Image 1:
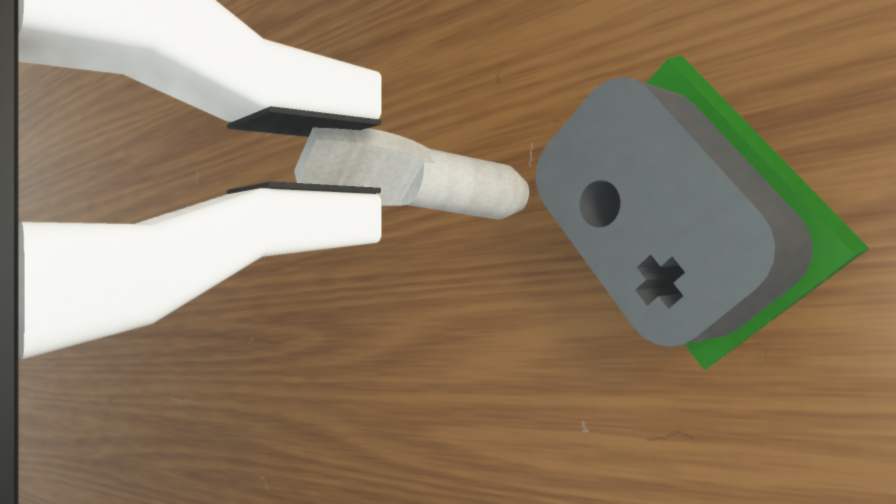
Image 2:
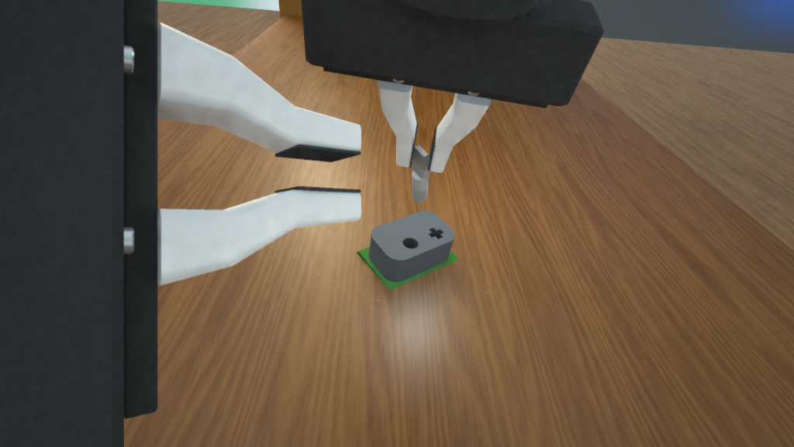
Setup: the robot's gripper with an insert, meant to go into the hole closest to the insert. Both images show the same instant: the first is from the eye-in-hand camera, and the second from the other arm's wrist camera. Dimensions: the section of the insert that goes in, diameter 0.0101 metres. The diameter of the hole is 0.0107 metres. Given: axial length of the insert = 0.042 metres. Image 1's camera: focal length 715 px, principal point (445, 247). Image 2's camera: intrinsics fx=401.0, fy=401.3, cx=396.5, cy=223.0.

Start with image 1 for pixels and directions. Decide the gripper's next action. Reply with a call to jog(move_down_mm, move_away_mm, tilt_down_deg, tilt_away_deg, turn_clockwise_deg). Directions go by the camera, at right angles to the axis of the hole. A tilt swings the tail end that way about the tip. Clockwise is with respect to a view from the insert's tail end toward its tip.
jog(0.4, 4.3, 5, -15, 0)

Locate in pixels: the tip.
(518, 195)

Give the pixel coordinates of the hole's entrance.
(599, 203)

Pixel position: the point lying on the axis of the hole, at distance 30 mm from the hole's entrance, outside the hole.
(515, 197)

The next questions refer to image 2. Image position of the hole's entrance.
(410, 243)

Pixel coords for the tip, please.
(419, 199)

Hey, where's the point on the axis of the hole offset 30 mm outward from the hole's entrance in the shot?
(417, 208)

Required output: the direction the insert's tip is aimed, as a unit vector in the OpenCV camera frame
[0.02, 0.58, 0.81]

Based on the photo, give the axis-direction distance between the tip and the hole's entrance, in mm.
34.5

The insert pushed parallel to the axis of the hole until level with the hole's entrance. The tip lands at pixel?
(411, 238)

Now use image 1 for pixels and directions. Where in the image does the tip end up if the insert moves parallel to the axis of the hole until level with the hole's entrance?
(616, 203)
